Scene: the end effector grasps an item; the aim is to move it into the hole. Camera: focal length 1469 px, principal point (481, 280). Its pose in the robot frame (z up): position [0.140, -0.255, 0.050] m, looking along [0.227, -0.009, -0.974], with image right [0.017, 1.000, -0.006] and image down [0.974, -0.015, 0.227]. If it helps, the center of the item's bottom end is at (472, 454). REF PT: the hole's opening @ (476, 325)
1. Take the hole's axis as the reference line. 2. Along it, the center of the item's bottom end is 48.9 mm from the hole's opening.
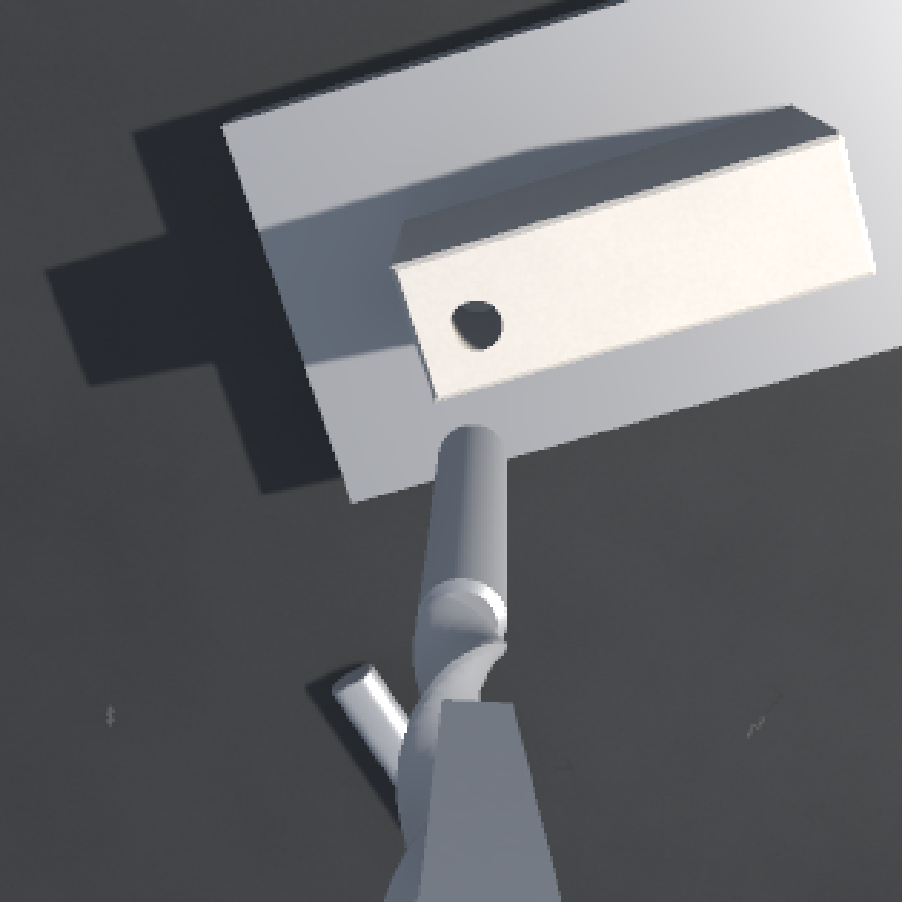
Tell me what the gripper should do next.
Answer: It's lined up and straight, so slide it straight in.
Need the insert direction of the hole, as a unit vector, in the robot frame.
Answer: [0.00, 0.00, -1.00]
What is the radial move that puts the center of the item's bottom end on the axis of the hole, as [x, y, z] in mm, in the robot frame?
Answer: [0.0, -0.1, 0.0]
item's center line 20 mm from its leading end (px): (467, 535)
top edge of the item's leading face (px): (472, 428)
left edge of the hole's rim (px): (450, 325)
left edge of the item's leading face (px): (445, 454)
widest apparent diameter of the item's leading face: 54 px
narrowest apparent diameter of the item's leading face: 51 px
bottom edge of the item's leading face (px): (472, 480)
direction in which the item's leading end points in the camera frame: [0.02, -0.22, 0.97]
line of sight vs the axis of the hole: 15°
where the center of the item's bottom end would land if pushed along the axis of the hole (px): (477, 325)
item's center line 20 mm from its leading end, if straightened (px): (470, 536)
